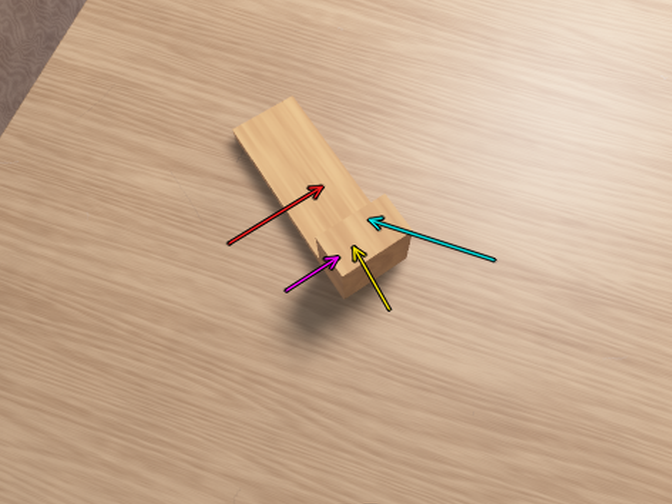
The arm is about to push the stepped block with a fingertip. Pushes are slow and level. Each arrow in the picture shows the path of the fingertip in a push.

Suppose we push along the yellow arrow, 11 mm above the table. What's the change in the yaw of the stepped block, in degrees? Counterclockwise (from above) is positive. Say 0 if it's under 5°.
0

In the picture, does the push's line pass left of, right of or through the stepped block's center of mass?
Through it

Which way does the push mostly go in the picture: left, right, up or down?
up

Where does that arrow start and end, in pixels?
From (389, 309) to (354, 247)
